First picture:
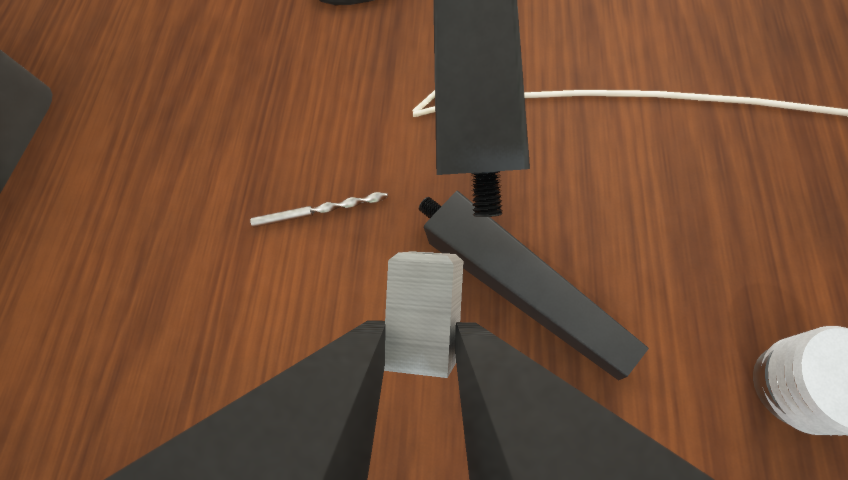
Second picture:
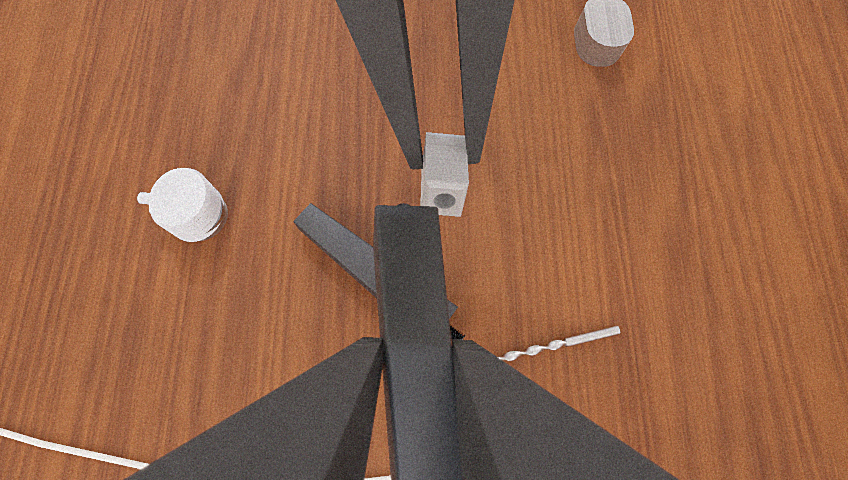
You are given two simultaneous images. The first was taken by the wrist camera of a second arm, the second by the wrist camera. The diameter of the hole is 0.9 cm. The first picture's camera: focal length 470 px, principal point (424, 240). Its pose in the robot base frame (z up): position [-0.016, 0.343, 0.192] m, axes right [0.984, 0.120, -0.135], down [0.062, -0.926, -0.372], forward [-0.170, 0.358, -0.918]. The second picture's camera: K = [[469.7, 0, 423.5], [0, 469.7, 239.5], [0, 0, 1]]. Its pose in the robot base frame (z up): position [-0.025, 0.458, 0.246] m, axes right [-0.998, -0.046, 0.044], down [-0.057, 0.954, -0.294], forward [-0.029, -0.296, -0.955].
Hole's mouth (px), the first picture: (427, 253)
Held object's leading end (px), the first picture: (487, 215)
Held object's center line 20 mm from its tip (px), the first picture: (483, 136)
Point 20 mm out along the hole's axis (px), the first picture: (430, 181)
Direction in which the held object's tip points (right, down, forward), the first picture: [0.07, 0.98, 0.17]
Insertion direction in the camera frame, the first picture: [-0.05, 1.00, 0.01]
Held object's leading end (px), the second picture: (403, 211)
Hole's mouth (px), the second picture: (444, 201)
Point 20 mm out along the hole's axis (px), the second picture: (445, 239)
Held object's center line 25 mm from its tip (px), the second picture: (407, 255)
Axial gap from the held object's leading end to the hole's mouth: 11.1 mm
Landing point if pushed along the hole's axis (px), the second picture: (404, 190)
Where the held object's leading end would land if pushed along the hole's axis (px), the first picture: (485, 257)

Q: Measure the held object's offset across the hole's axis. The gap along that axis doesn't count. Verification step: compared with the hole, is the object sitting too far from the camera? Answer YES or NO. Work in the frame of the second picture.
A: NO

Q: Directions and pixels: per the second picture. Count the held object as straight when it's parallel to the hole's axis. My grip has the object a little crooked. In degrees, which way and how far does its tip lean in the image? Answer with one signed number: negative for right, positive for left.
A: 6°

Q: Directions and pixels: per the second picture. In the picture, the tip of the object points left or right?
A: left

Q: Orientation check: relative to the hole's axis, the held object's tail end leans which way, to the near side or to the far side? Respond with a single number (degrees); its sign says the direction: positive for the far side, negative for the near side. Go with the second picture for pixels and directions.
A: -10

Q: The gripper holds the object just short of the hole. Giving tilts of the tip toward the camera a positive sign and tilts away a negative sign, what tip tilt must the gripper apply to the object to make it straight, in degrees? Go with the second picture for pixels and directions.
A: +10°

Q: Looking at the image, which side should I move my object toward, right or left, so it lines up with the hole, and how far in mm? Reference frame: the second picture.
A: Right, 16.0 mm

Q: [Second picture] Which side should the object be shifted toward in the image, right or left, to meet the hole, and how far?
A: Right, 16.0 mm
